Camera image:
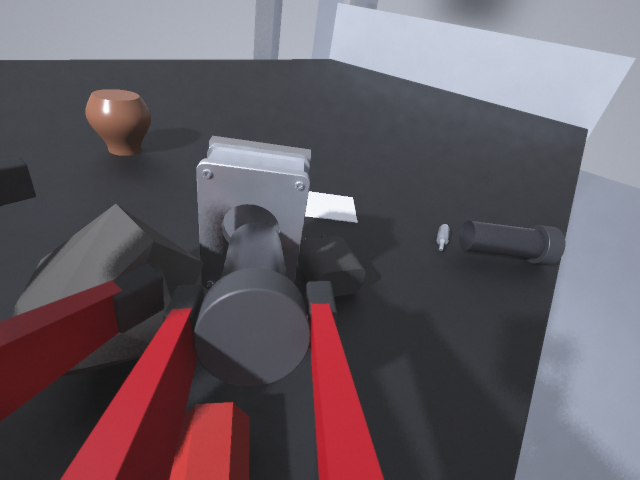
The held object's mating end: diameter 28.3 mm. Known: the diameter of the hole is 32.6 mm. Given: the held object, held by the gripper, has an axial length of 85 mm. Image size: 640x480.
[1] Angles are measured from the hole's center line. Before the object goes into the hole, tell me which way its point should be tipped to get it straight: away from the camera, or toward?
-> Toward

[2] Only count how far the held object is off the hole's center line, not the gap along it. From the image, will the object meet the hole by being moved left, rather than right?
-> Yes

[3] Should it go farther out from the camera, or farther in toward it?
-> Farther in toward the camera, 4.0 mm.

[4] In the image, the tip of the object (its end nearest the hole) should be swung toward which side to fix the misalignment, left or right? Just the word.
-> right
